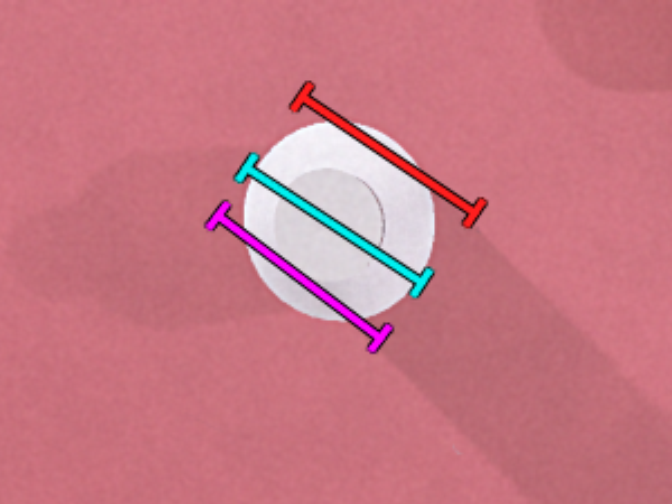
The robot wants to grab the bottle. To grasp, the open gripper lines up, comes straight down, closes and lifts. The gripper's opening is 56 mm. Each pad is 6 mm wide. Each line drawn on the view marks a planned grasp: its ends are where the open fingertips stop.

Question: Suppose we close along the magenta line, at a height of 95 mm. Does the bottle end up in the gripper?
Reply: No.
